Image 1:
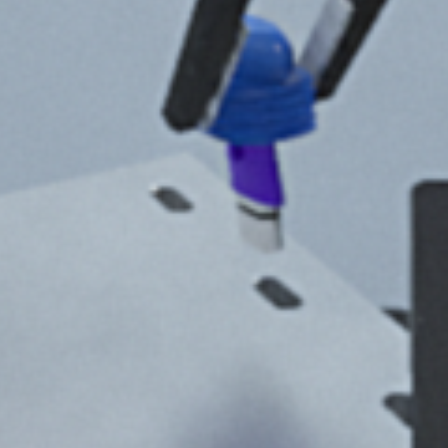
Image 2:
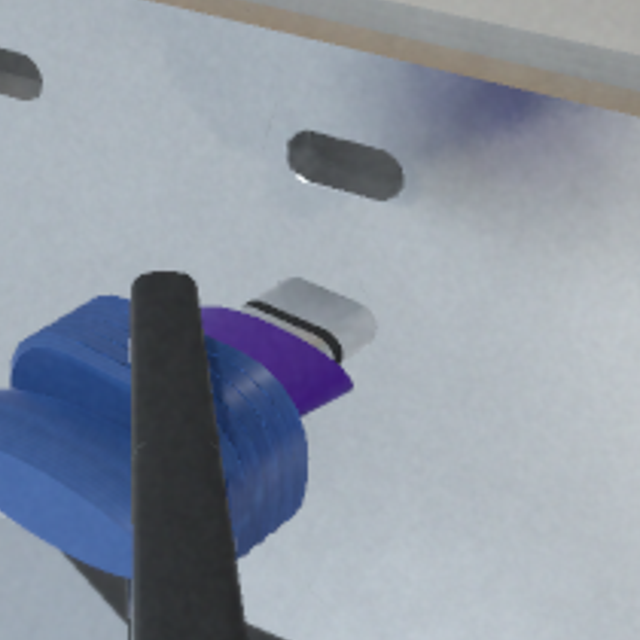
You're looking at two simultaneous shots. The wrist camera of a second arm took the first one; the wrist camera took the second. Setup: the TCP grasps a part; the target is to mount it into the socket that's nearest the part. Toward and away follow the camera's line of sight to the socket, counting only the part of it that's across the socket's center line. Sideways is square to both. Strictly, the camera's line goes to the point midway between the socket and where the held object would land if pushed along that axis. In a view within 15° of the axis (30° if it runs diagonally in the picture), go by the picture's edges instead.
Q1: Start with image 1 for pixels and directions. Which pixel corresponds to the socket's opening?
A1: (277, 293)
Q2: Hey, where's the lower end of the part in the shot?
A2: (261, 243)
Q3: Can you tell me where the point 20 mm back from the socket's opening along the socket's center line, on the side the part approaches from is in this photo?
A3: (278, 202)
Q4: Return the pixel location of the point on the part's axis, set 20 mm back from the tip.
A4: (252, 141)
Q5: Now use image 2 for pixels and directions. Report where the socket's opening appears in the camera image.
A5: (343, 166)
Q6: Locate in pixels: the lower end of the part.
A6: (329, 308)
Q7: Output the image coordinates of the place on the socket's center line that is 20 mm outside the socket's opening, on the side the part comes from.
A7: (256, 242)
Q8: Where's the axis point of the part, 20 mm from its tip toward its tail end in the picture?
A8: (206, 393)
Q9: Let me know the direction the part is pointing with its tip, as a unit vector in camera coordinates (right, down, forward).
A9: [0.67, -0.35, 0.65]
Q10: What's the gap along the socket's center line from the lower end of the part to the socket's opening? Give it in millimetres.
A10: 16 mm
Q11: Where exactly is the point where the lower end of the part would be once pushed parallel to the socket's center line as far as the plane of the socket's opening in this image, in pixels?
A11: (395, 242)
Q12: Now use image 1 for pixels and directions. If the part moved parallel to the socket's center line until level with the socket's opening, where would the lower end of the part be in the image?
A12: (261, 318)
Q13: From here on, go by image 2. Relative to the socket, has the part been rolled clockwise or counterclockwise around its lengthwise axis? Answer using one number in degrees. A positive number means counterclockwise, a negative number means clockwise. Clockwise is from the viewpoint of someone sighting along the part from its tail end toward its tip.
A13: 0
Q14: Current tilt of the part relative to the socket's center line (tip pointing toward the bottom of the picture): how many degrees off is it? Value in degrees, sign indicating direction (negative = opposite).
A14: 7
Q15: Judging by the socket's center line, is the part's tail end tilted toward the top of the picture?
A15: Yes
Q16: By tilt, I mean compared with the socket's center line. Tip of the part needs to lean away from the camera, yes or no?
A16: Yes
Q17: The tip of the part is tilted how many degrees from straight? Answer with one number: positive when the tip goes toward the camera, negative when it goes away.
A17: +6°
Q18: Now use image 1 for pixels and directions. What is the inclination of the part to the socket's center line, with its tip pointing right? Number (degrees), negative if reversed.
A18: 5
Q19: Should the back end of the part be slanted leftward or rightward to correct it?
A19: It should be slanted rightward.
